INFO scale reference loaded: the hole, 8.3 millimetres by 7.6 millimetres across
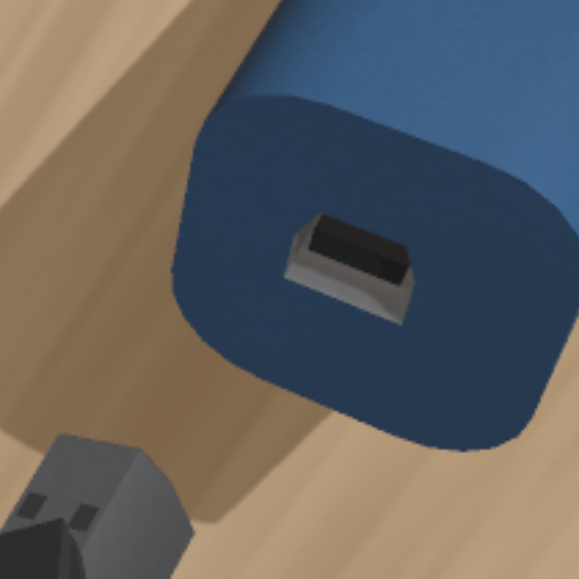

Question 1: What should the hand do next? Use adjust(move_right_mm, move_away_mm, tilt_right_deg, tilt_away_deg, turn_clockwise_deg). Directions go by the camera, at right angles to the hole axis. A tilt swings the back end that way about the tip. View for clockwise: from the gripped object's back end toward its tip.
adjust(6.0, 3.0, 0, -3, 24)
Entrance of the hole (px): (352, 265)
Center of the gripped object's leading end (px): (119, 478)
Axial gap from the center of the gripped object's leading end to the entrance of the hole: 0.0256 m
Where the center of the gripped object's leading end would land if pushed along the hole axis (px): (284, 197)
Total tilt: 3°
